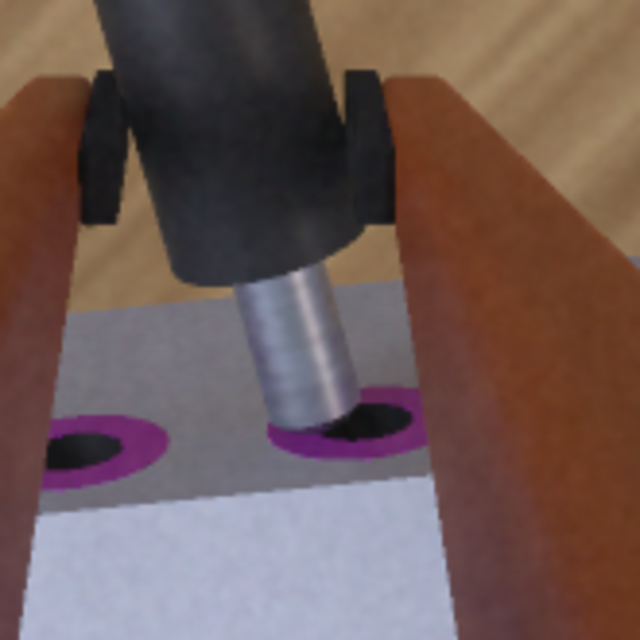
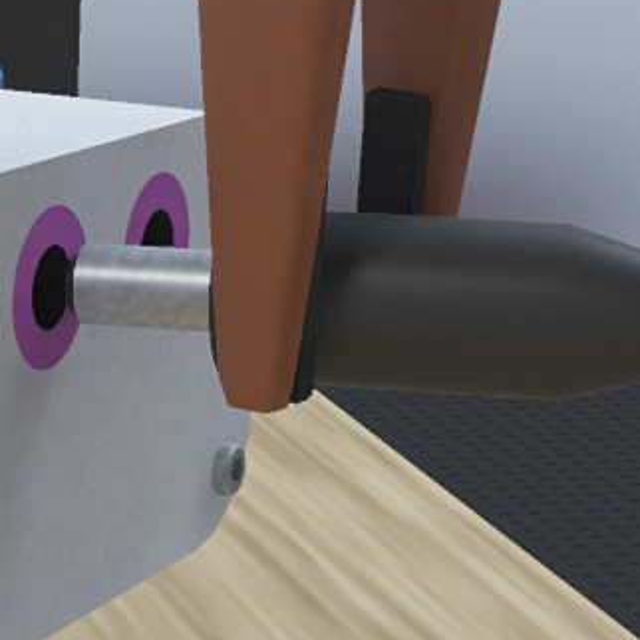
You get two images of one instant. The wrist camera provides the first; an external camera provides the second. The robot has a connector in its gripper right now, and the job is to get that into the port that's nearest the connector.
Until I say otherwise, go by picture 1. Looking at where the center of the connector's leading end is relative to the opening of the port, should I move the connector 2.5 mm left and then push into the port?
Not yet. That move goes the wrong way. Tilt the connector's back end 9 degrees right, pivoting on its leading end. Shift the connector 2.5 mm right. Then guide it straight in.
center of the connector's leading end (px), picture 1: [319, 419]
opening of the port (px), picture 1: [363, 422]
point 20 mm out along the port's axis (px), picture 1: [328, 86]
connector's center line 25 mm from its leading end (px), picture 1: [204, 12]
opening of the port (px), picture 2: [50, 287]
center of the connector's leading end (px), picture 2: [73, 282]
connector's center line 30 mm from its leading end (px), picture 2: [512, 309]
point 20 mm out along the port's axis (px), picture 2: [327, 324]
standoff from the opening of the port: 0.5 mm
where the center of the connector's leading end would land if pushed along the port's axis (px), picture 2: [67, 282]
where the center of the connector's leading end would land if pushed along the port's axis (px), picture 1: [319, 426]
